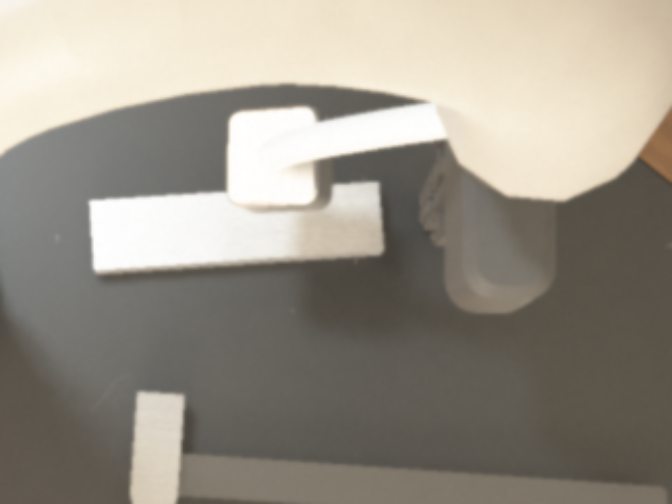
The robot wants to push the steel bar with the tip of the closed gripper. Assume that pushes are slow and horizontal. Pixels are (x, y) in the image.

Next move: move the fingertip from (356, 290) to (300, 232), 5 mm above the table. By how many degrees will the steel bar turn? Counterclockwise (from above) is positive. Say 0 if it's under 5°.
18
